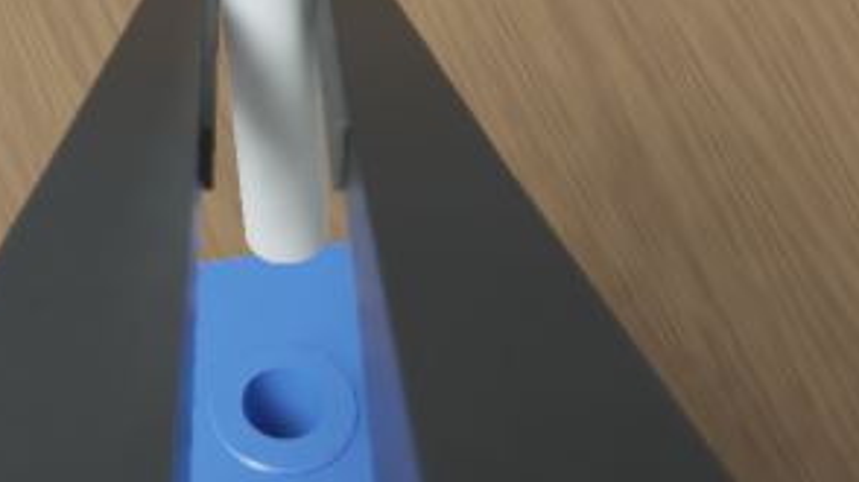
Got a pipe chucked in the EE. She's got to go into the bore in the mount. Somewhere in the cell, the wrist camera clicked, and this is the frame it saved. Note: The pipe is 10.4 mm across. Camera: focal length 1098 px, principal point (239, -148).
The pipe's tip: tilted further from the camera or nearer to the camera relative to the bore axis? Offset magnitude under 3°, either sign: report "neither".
neither
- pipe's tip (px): (287, 231)
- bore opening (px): (283, 402)
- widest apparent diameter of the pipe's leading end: 84 px
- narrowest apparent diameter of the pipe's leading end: 62 px
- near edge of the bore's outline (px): (282, 439)
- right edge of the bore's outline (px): (325, 404)
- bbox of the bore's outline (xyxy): [241, 367, 325, 439]
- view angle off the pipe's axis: 45°
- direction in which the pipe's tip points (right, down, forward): [0.08, 0.90, 0.43]
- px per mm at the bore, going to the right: 7.4
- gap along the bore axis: 30.1 mm
